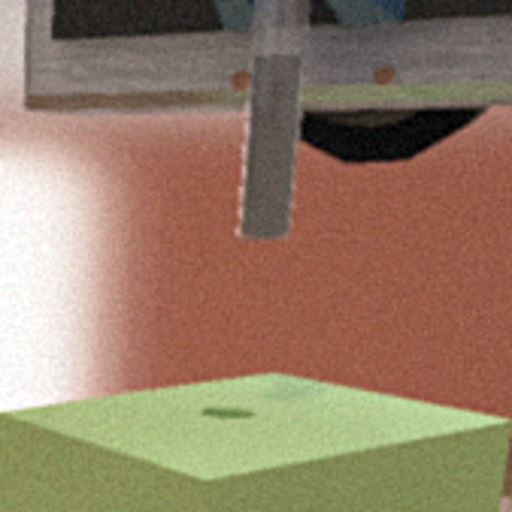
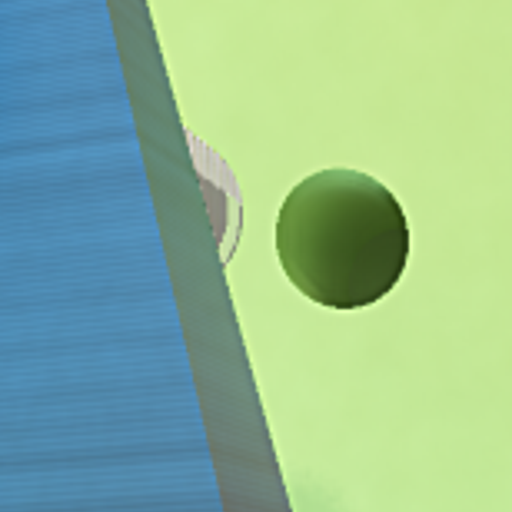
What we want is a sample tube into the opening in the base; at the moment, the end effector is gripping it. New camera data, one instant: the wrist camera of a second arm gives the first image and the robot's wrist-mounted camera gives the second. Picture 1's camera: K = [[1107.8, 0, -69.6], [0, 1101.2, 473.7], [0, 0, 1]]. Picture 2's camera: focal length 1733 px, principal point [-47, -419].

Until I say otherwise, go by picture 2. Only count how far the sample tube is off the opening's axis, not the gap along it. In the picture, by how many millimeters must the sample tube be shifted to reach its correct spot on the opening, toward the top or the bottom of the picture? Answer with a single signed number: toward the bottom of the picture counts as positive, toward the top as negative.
-4.9 mm
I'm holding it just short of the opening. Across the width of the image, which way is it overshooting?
To the left.
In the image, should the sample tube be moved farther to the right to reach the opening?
Yes
